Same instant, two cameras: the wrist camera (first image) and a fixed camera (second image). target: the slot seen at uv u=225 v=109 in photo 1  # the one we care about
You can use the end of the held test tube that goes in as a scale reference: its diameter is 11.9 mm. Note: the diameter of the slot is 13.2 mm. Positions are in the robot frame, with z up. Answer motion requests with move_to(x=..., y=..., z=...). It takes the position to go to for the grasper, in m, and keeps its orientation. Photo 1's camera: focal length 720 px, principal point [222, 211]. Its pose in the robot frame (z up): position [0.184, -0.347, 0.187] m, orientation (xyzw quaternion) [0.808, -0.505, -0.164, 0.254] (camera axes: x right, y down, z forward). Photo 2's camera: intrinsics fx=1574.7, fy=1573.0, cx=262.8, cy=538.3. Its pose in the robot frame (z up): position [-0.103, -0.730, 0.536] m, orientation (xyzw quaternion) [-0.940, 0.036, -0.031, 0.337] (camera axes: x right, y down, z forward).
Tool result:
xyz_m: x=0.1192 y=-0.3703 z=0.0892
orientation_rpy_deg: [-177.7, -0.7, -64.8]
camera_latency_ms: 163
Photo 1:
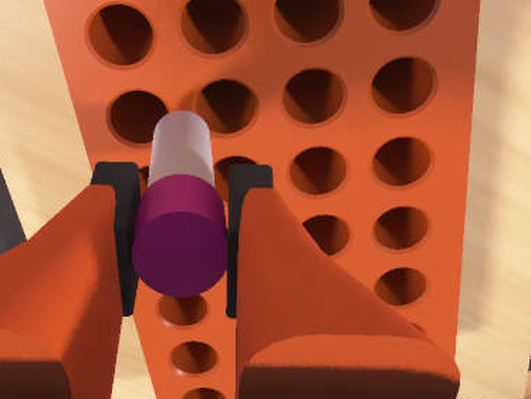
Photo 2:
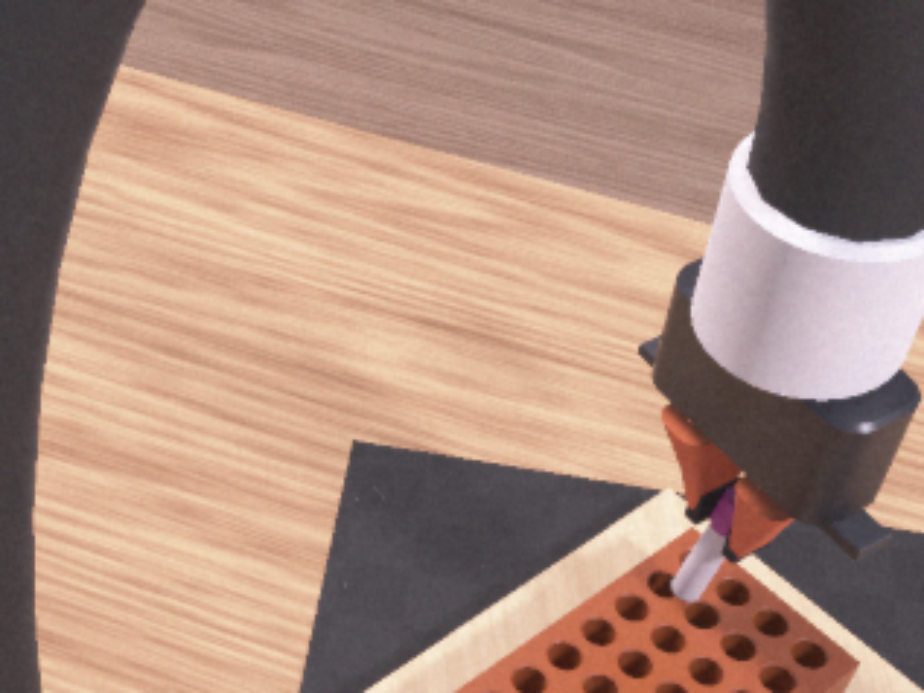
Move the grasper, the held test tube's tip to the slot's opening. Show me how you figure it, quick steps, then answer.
Now at x=0.1192 y=-0.3703 z=0.0892
Move by x=0.0066 y=-0.0070 z=-0.0068
x: 0.1192 + 0.0066 = 0.1258
y: -0.3703 - 0.0070 = -0.3773
z: 0.0892 - 0.0068 = 0.0824
Final answer: move_to(x=0.1258, y=-0.3773, z=0.0824)
